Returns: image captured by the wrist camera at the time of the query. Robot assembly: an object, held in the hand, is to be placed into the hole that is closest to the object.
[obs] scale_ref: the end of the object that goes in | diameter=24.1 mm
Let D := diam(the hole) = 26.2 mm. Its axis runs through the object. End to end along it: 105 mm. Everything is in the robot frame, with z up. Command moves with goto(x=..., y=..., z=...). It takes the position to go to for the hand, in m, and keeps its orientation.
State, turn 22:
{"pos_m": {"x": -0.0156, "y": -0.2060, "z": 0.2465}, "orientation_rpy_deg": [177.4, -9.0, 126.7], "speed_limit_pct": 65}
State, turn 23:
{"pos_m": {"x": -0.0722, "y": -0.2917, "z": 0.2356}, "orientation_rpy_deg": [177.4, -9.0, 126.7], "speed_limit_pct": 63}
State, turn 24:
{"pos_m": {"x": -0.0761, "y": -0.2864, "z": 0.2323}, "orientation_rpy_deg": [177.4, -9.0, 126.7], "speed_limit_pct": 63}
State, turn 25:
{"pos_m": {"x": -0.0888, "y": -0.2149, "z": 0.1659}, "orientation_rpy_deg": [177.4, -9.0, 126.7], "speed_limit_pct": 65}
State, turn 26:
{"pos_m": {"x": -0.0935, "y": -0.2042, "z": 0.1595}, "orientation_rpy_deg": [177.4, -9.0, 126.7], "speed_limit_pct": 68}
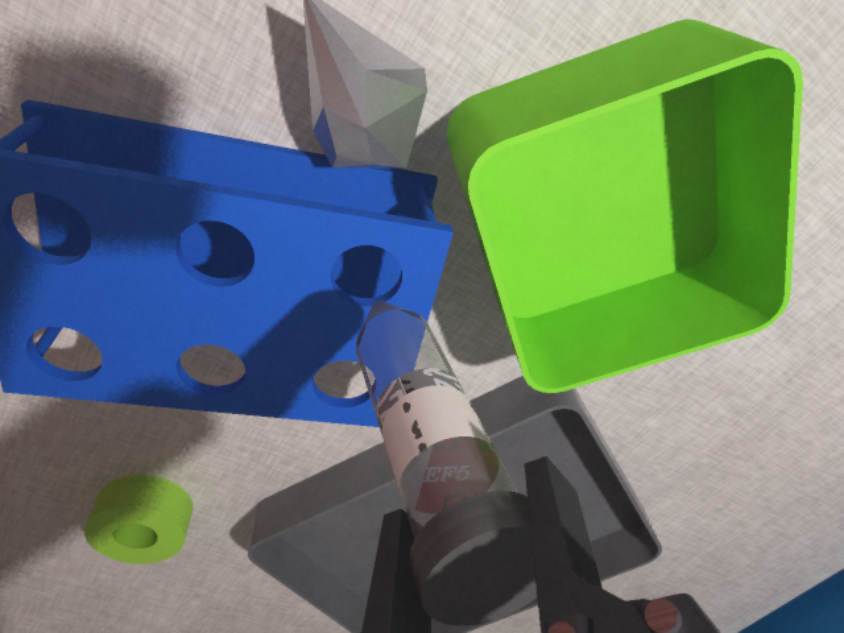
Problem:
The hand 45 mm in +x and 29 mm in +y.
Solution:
goto(x=-0.0485, y=-0.1752, z=0.1595)
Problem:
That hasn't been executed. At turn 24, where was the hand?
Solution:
{"x": -0.0761, "y": -0.2864, "z": 0.2323}
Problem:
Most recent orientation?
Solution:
[177.4, -9.0, 126.7]
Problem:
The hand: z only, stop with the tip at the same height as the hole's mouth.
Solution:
goto(x=-0.0935, y=-0.2042, z=0.1388)
